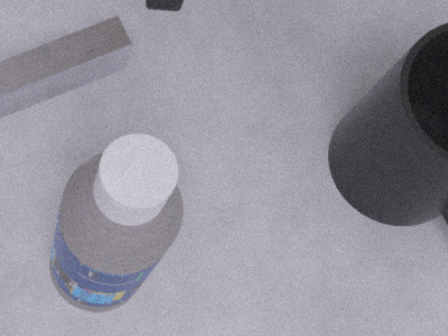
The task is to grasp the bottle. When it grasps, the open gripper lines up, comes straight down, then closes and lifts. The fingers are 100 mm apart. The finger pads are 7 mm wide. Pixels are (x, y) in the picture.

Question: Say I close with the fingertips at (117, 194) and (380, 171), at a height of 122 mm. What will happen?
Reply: A finger hits the bottle on the way in.
